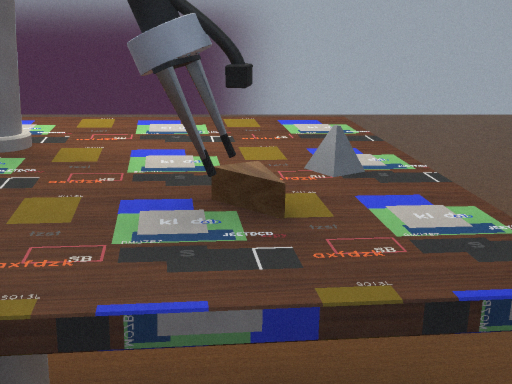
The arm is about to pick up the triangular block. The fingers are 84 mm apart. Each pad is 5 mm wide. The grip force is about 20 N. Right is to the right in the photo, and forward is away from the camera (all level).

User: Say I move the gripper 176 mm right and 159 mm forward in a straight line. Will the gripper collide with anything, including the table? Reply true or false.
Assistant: true
